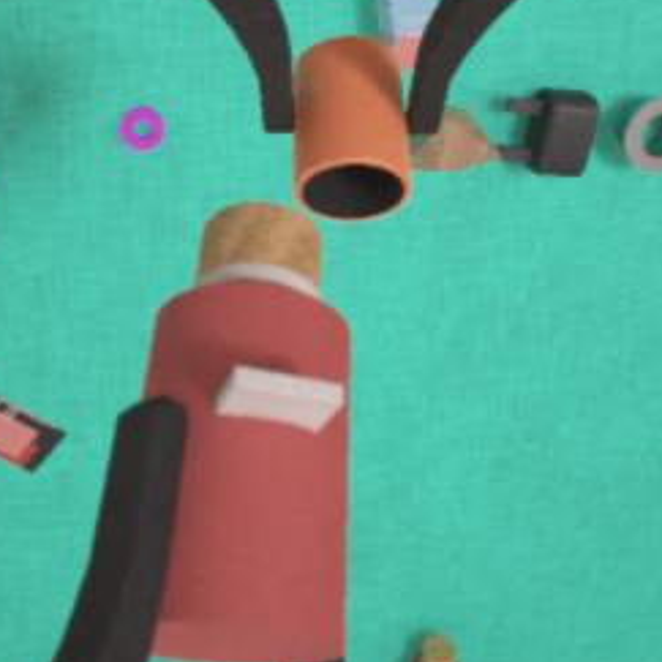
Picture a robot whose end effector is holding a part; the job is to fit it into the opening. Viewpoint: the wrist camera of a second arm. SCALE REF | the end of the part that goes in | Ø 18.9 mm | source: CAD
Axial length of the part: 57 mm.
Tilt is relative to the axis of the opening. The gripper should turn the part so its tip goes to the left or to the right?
So the tip goes to the left.

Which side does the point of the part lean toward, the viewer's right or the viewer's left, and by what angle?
The viewer's right, 3°

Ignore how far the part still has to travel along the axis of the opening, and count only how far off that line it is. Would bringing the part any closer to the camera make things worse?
Yes

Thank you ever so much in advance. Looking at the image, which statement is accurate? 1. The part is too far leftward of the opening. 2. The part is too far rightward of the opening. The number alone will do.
1

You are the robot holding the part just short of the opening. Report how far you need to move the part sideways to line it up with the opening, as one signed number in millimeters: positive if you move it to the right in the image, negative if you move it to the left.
+15.4 mm

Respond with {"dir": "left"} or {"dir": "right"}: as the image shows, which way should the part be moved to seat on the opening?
{"dir": "right"}

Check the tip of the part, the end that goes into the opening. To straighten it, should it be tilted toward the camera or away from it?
Toward the camera

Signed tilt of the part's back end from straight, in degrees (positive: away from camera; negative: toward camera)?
-5°

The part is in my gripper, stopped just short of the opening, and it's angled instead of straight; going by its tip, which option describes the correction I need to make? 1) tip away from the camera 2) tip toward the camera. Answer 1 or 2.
2
